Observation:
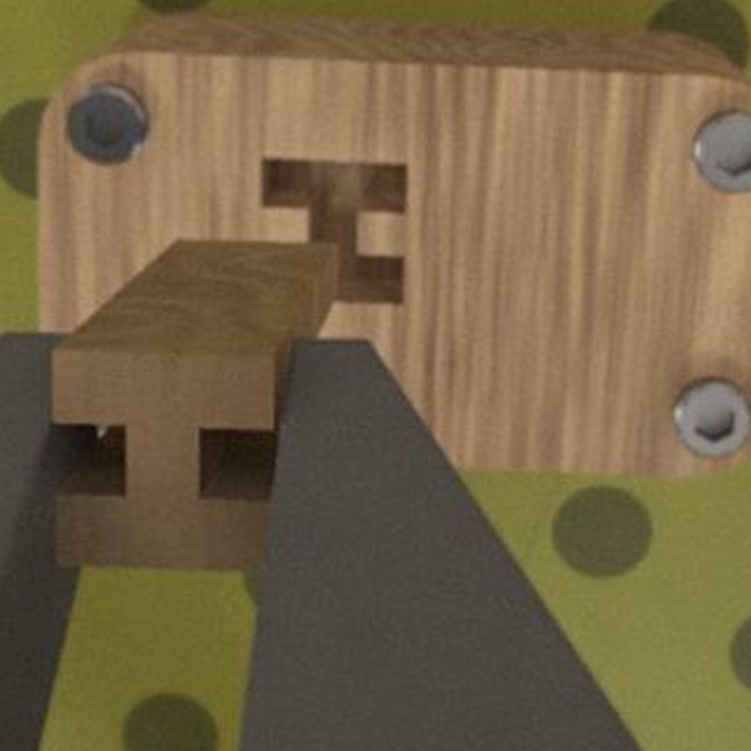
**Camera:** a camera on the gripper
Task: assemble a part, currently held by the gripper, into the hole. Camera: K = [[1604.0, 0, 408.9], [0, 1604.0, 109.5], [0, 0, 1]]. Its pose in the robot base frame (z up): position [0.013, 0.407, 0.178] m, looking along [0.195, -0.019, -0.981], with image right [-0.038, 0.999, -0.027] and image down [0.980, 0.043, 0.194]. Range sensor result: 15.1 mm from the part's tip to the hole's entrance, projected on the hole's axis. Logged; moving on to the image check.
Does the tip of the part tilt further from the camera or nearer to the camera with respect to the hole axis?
Further
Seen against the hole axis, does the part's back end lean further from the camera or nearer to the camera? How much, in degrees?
Nearer, 4°
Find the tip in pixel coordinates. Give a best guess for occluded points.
(256, 320)
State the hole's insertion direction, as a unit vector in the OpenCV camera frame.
[0.03, -0.19, 0.98]
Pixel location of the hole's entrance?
(332, 231)
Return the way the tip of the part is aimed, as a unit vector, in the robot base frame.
[0.09, 0.04, -1.00]
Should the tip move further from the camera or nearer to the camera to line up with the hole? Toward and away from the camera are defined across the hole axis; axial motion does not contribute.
Nearer
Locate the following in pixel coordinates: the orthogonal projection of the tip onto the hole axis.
(316, 292)
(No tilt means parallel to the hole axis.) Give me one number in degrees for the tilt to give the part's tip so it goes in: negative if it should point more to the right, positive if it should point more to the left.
+3°
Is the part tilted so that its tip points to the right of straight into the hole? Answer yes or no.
yes
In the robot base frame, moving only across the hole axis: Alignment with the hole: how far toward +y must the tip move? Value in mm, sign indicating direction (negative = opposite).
4
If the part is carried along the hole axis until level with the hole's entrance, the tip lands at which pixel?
(280, 257)
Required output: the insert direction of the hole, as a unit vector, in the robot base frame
[0.00, 0.00, -1.00]
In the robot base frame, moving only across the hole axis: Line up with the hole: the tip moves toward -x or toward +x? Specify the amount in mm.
-x, 2 mm
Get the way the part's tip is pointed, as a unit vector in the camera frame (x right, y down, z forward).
[0.06, -0.10, 0.99]
